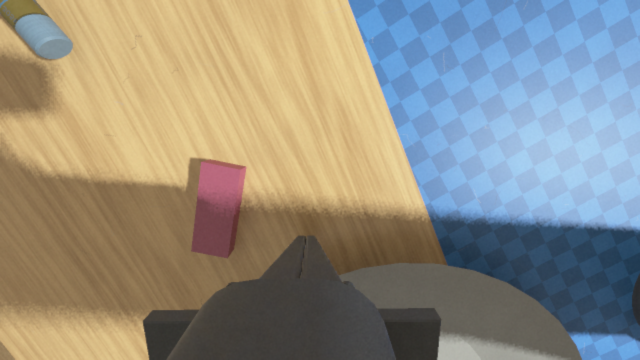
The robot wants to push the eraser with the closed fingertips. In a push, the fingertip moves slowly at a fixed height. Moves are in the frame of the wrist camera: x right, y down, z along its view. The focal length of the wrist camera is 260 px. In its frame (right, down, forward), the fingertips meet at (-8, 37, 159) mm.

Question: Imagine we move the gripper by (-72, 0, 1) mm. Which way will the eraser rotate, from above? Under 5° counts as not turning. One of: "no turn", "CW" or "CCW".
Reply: CW

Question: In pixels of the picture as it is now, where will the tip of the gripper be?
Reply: (188, 240)

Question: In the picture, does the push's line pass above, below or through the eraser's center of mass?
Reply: Below it
